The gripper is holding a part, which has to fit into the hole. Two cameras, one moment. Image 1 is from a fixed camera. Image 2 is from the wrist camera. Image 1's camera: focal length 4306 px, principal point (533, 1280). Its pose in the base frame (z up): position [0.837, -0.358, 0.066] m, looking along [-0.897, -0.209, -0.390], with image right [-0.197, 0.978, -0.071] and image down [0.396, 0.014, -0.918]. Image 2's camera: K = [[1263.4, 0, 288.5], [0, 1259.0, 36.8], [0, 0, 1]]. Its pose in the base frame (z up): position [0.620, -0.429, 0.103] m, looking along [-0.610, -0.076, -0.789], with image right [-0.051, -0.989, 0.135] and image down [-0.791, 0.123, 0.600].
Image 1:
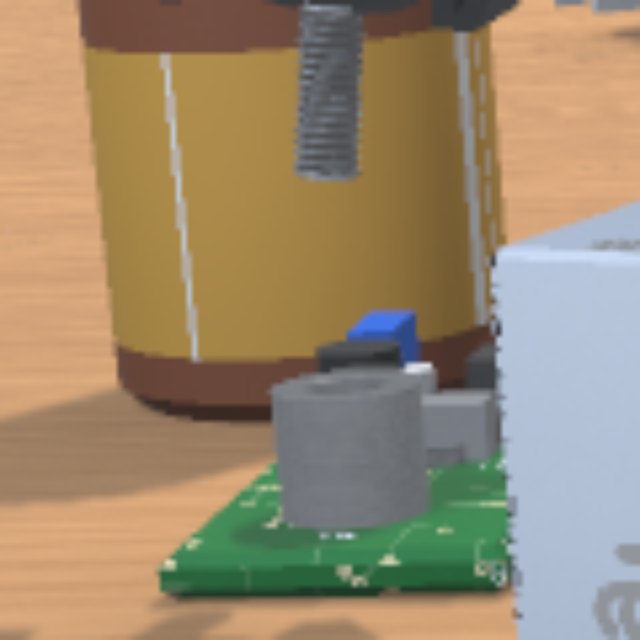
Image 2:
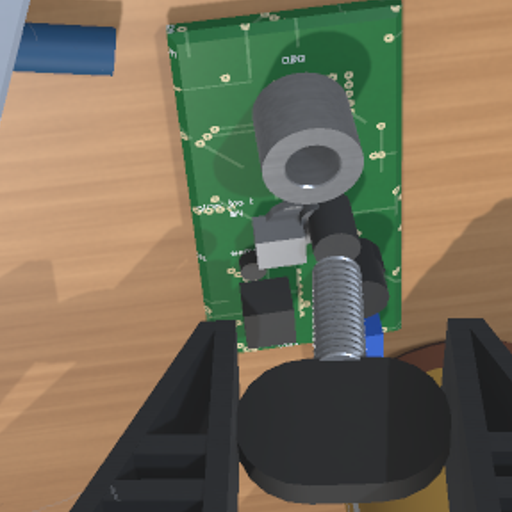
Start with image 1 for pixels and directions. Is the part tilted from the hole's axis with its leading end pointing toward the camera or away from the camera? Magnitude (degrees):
away, 3 degrees

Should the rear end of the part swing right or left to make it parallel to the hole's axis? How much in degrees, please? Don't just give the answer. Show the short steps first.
Leading end at (326, 174)
10 mm back along its center line: (331, 35)
If it were straight, that would be at (314, 34)
The difference has a component of 17.1 px right
At about 13.8 px/mm, that's 17.1 / 13.8 = 1.2 mm
Its rear end leans asin(1.2 / 10) = 7° that way, so its leading end points left
Final answer: left, 7 degrees

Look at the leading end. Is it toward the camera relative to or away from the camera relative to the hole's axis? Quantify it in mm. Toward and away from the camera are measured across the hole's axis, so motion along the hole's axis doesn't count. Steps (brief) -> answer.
Image 1: leading end at (326, 174), hole at (345, 385)
Image 2: leading end at (336, 271), hole at (313, 167)
Let g be the gap along the axis, d the offset away from image 1's camera, and s the offset to the right in image 1
s ≈ 0.0 mm
In image 1 it looks 15.2 mm out along the axis: 0.98 g + 0.19 d = 15.2
In image 2 it looks 10.6 mm out along the axis: 0.69 g + 0.71 d + 0.1 s = 10.6
Solving: g = 15.5 mm, d = -0.2 mm
Final answer: toward, 0.2 mm
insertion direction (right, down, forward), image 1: [0.07, 0.92, 0.39]
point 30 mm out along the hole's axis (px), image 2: (362, 391)
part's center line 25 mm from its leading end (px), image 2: (345, 493)
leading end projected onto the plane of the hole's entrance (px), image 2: (312, 165)
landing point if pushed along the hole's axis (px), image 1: (344, 385)

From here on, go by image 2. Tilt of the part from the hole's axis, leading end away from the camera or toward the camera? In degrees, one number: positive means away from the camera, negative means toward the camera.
2

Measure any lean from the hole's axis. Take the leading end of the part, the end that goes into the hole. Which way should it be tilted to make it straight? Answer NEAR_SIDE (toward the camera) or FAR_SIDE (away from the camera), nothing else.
NEAR_SIDE

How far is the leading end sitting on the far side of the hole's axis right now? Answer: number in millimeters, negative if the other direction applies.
-0.2
